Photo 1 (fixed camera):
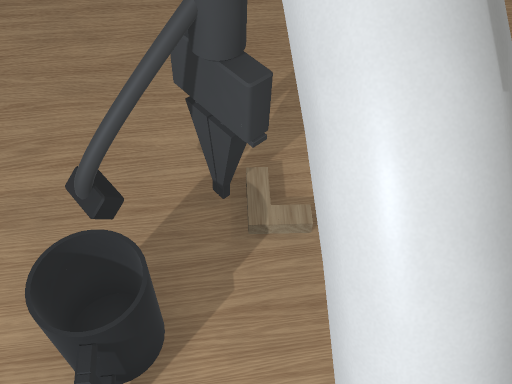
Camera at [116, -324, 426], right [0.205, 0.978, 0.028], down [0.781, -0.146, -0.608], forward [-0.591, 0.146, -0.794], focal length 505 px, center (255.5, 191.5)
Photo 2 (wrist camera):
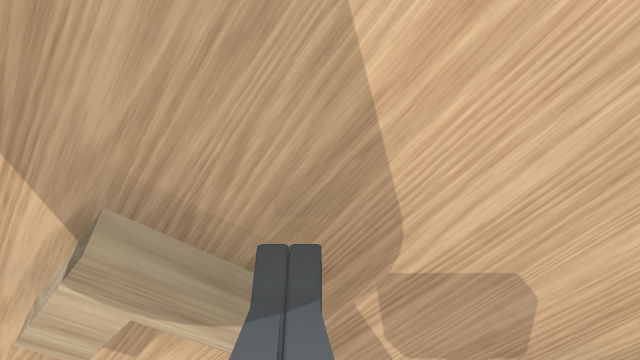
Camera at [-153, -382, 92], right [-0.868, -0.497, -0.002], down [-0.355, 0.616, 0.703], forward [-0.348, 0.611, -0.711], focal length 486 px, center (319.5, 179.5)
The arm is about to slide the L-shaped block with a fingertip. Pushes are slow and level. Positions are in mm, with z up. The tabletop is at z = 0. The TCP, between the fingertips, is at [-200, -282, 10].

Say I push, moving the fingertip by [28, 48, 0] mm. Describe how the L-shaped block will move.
It slides along with almost no turn.

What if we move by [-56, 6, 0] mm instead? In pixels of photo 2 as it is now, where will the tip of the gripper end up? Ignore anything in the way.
[433, 316]
